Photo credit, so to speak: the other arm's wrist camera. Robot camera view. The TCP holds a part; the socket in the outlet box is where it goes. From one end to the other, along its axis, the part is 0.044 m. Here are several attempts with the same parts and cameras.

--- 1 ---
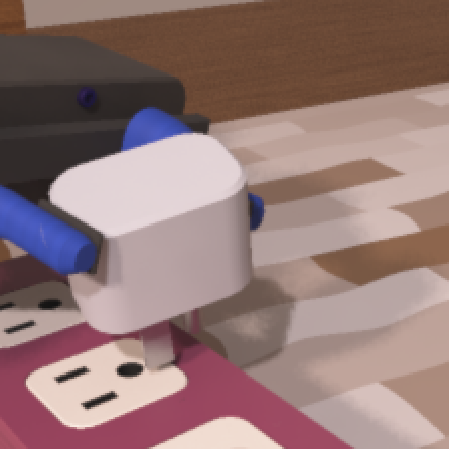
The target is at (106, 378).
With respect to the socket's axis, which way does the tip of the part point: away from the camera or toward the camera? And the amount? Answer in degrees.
away, 16.4°
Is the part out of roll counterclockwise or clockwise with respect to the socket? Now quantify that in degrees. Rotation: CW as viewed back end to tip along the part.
clockwise, 11.8°
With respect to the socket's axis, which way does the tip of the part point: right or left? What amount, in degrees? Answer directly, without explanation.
right, 3.8°
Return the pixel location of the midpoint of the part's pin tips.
(170, 337)
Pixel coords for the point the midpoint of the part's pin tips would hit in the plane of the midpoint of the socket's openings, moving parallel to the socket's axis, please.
(172, 357)

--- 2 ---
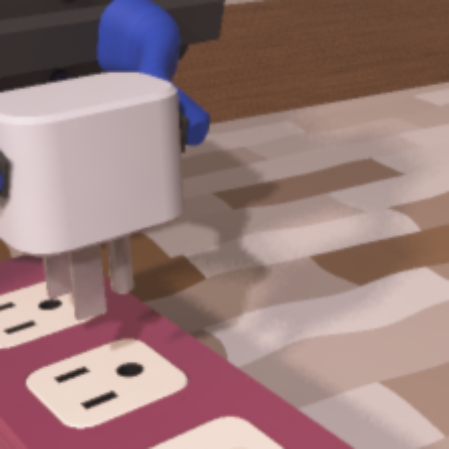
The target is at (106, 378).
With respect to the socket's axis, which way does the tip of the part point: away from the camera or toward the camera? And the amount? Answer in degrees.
0.0°
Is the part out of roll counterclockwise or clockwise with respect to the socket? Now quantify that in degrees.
0.0°
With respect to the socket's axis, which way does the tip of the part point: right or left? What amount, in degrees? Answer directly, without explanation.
0.0°
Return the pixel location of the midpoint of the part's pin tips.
(98, 297)
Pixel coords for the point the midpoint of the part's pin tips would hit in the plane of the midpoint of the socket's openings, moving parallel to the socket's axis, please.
(106, 378)

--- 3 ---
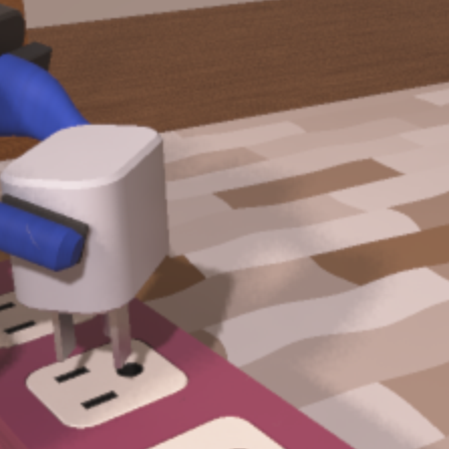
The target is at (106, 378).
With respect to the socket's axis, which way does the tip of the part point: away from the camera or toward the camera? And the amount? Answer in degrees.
0.0°
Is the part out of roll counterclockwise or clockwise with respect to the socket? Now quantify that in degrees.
counterclockwise, 39.3°
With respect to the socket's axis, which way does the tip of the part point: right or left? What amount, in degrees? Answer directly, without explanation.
0.0°
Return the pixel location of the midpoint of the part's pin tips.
(104, 346)
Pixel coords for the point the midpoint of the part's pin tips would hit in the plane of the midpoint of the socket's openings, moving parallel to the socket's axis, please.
(107, 378)

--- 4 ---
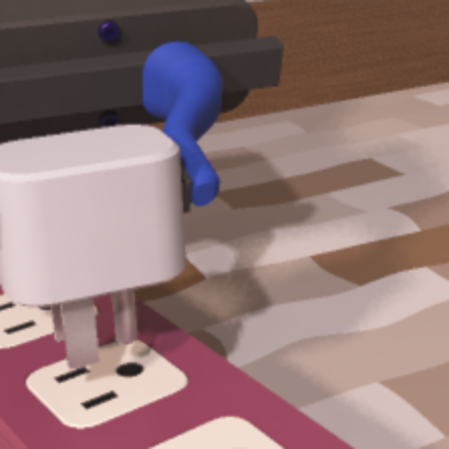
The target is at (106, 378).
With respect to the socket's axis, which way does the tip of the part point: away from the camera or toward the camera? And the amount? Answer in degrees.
0.0°
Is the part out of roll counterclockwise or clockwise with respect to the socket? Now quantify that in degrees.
clockwise, 13.9°
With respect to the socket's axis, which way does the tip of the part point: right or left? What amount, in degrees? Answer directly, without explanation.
0.0°
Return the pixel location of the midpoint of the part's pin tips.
(100, 346)
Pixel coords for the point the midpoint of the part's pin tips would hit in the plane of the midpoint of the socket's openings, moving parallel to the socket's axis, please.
(104, 383)

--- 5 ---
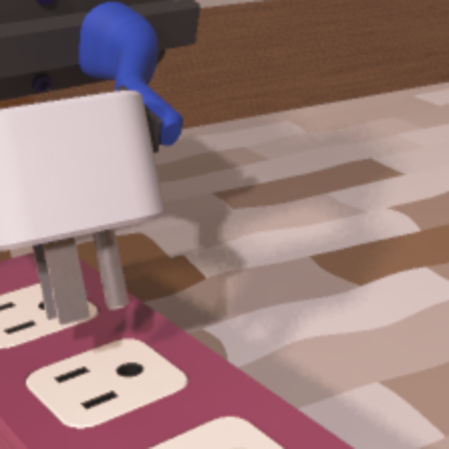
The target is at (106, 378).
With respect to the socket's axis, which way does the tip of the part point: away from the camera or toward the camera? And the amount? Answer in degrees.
toward, 20.0°
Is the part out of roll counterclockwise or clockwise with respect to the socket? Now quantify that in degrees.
clockwise, 11.3°
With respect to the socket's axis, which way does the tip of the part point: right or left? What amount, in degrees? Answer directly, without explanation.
right, 5.5°
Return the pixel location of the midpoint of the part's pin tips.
(92, 313)
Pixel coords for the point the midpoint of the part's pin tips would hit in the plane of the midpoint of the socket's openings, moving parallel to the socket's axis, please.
(98, 380)

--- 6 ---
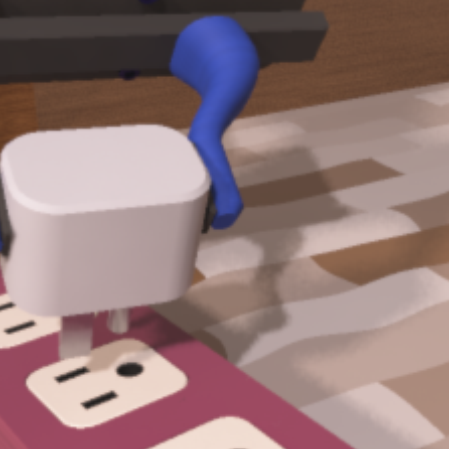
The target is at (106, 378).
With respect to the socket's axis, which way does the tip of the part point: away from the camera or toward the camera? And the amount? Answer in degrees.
away, 18.3°
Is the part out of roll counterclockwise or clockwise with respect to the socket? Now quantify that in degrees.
clockwise, 14.7°
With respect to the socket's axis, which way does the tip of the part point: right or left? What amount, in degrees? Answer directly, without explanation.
left, 7.9°
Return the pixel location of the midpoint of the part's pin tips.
(91, 330)
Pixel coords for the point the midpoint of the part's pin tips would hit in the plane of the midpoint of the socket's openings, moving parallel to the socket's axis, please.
(96, 381)

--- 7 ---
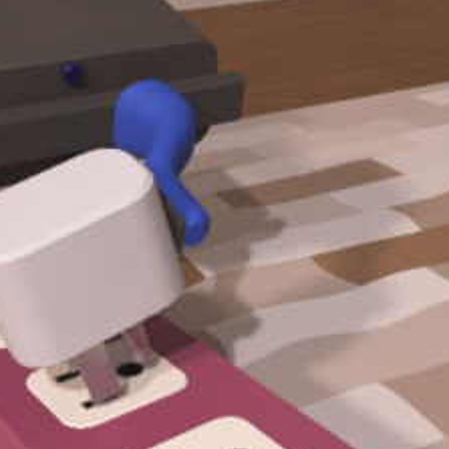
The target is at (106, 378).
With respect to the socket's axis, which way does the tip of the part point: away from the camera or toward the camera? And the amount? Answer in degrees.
away, 10.1°
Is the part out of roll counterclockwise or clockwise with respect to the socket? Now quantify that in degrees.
clockwise, 7.0°
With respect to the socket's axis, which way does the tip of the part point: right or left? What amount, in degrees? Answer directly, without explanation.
right, 11.8°
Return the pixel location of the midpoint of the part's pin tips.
(116, 369)
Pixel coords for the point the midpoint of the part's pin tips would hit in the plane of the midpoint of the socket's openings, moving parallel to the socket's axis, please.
(118, 386)

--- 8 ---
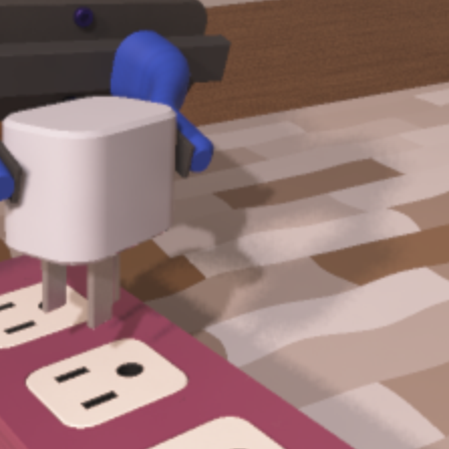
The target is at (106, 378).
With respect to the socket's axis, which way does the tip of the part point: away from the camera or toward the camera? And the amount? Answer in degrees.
toward, 2.9°
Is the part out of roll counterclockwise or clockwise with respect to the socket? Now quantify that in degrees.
counterclockwise, 22.7°
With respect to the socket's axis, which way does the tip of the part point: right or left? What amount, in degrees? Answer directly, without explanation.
left, 5.4°
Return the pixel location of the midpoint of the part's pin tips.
(92, 308)
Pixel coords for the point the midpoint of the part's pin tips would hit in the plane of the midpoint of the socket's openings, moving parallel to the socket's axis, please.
(97, 359)
